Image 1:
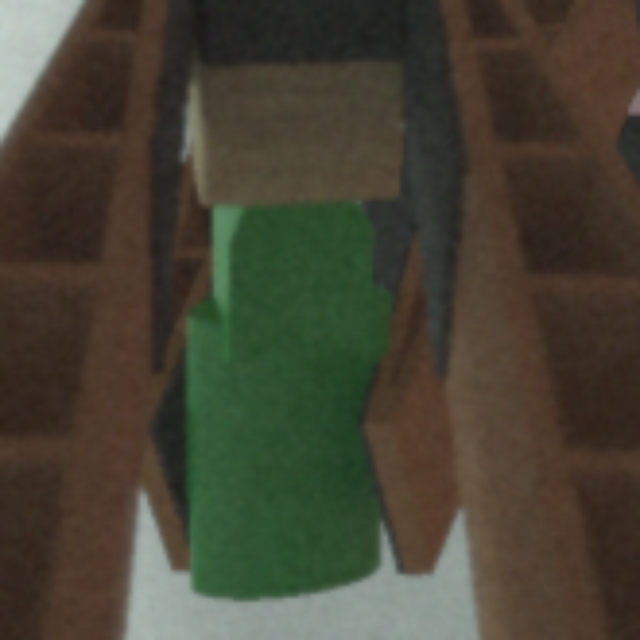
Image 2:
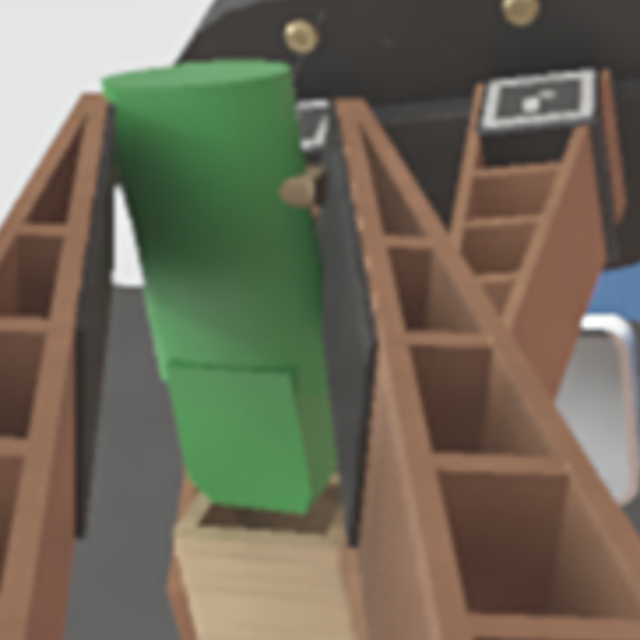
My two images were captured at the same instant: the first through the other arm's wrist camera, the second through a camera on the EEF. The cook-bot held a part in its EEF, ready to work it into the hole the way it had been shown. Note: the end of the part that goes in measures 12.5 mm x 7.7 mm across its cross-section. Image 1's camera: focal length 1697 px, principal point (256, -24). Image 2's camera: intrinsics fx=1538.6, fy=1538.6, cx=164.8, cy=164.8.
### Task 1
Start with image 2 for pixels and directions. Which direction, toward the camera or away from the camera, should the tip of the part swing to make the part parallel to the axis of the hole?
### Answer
away

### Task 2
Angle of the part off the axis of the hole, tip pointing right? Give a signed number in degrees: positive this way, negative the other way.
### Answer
-1

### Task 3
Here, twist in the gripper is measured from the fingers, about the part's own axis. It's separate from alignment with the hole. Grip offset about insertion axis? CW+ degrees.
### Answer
+28°

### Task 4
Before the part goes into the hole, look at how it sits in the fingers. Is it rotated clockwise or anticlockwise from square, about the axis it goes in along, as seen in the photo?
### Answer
It's rotated clockwise from square.

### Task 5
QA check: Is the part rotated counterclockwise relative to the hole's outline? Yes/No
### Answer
No

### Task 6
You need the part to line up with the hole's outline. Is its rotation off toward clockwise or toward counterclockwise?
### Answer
It's off toward clockwise.
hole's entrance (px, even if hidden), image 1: (292, 168)
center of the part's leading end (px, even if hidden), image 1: (292, 185)
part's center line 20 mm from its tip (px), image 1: (289, 384)
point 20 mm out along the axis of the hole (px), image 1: (288, 363)
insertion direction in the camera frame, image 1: [0.01, -0.92, -0.38]
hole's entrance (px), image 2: (274, 505)
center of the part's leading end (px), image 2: (271, 490)
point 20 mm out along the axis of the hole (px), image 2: (233, 317)
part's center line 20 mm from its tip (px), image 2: (234, 296)
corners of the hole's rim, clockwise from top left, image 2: (226, 477), (351, 484), (326, 535), (195, 526)
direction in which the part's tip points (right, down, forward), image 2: [0.19, 0.93, 0.30]
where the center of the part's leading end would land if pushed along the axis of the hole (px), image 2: (274, 504)
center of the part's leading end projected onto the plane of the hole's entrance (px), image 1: (292, 169)

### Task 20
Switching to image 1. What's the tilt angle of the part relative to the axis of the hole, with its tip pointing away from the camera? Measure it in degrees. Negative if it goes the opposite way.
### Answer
2

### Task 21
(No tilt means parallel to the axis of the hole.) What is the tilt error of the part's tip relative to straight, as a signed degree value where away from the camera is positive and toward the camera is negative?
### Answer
+2°
